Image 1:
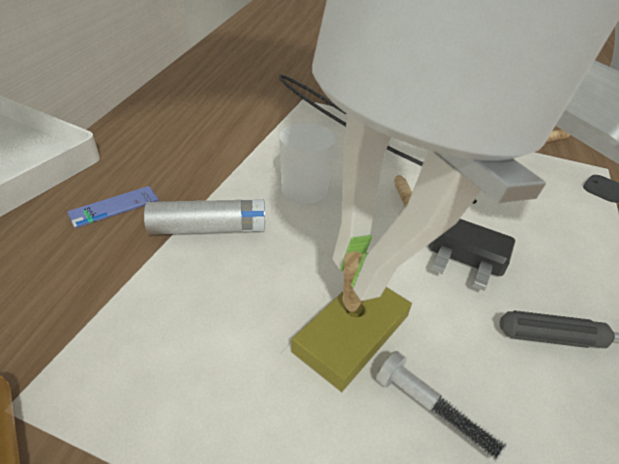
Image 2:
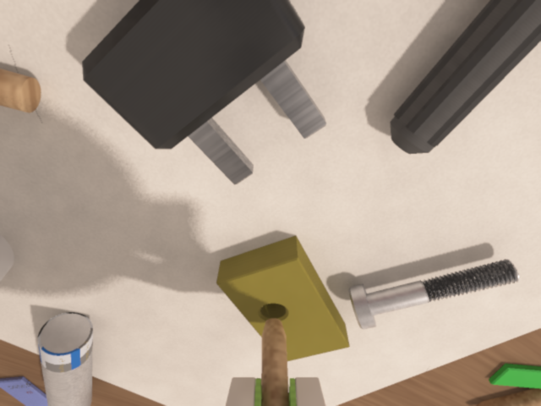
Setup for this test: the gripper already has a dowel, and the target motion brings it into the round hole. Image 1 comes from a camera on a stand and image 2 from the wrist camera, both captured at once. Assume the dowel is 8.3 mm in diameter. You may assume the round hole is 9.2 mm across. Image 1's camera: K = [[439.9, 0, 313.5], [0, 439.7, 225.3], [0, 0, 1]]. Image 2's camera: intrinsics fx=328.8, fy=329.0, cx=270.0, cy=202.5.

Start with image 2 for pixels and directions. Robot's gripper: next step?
Swing the dowel's rear end 6.0° closer to the camera, pivoting on its tip. Shift the dowel 2.3 mm closer to the camera. Then guide it straight in.
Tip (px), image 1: x=351, y=306
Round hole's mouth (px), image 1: x=355, y=307
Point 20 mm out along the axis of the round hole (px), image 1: x=361, y=279
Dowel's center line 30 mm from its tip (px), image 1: x=354, y=264
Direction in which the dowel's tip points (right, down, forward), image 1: [0.03, 0.71, 0.71]
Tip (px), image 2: x=273, y=322
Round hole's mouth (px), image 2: x=273, y=312
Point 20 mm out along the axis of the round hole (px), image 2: x=273, y=369
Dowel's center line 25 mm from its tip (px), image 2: x=275, y=401
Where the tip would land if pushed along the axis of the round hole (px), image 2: x=273, y=316
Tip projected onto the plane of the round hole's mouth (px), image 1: x=351, y=309
